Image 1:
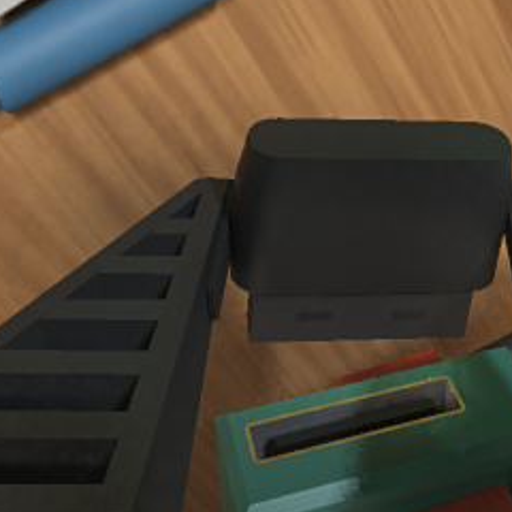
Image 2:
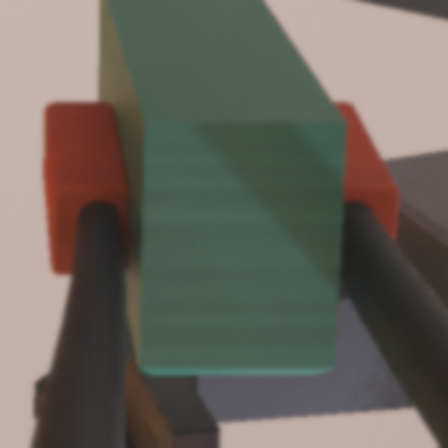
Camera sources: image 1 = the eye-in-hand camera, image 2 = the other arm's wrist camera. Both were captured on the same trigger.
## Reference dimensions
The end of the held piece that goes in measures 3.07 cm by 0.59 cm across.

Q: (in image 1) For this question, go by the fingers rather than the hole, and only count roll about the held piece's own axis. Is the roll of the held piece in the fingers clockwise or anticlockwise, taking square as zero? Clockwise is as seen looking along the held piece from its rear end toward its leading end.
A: Anticlockwise

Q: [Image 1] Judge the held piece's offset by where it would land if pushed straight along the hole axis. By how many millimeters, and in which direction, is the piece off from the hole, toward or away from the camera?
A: 2 mm away from the camera

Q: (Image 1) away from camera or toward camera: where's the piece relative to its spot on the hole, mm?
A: away from camera, 2 mm

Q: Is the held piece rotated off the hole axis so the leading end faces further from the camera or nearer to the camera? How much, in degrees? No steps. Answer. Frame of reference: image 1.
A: Nearer, 1°

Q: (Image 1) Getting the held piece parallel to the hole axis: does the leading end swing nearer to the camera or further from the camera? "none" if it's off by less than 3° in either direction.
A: none

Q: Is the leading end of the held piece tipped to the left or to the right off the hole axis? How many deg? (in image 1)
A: Left, 6°

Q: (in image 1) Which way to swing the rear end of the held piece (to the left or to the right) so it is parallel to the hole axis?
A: Left

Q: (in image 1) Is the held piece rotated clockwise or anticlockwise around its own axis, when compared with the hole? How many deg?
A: Clockwise, 9°

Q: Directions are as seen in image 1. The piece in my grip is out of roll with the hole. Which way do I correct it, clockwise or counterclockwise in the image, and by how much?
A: Counterclockwise, by 9°.
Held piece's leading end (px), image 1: (355, 326)
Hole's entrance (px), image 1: (356, 417)
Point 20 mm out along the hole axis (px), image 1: (356, 313)
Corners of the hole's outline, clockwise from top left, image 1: (248, 427), (446, 378), (462, 408), (257, 461)
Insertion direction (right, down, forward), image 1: [0.00, 0.89, 0.45]
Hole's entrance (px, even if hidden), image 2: (178, 247)
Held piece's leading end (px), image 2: (158, 366)
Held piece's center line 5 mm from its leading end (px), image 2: (158, 405)
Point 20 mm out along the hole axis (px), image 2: (174, 396)
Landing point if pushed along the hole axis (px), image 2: (161, 249)
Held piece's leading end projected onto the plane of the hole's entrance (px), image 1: (355, 405)

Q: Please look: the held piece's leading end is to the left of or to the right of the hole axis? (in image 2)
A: Left

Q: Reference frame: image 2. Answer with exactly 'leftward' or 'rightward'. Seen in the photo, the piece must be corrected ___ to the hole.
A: rightward
